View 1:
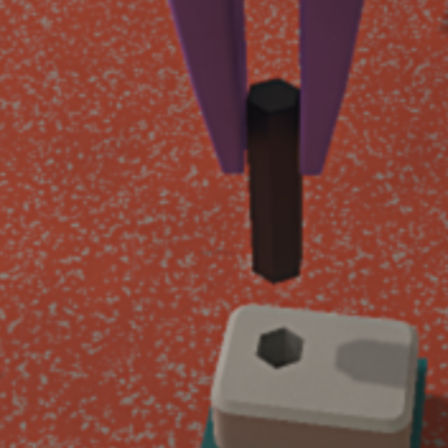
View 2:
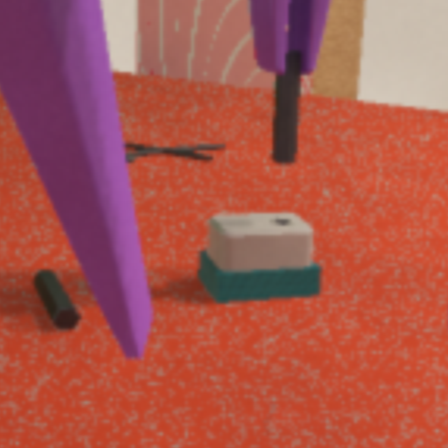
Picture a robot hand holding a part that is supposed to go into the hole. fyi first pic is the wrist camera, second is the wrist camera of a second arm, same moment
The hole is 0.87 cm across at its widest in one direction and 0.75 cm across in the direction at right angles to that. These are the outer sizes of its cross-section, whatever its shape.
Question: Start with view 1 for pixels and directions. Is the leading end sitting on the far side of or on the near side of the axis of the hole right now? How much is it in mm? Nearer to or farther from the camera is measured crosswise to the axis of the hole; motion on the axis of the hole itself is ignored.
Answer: far side, 0.1 mm
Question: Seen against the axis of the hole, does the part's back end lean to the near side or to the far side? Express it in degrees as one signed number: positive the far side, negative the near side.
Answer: 0
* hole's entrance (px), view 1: (280, 347)
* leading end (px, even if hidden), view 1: (278, 266)
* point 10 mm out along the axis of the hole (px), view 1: (279, 309)
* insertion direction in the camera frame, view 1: [-0.01, 0.75, 0.66]
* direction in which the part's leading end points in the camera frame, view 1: [-0.01, 0.75, 0.66]
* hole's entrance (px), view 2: (280, 221)
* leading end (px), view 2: (283, 162)
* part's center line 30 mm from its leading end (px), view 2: (288, 68)
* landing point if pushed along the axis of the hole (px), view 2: (280, 221)
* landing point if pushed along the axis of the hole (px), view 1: (280, 347)
